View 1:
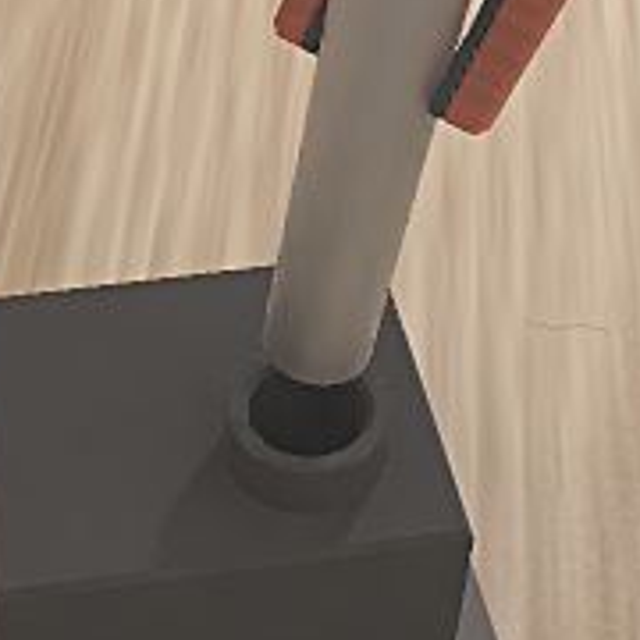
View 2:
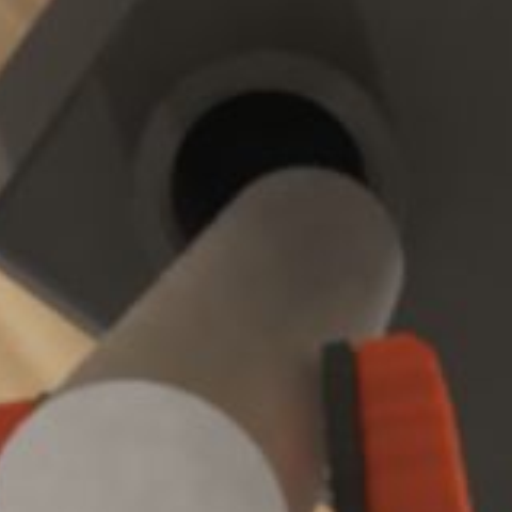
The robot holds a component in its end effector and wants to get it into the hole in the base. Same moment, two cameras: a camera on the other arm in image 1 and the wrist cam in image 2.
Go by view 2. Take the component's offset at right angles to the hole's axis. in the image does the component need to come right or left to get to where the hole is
left

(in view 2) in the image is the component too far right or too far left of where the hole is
too far right

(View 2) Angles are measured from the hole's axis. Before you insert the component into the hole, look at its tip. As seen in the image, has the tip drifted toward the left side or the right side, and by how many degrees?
The right side, 7 degrees

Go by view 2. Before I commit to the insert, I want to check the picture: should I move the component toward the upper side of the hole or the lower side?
Move it toward the upper side in the picture.

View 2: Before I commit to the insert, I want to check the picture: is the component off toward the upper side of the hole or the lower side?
It's off toward the lower side in the picture.

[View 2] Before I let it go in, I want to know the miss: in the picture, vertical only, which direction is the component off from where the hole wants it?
Down
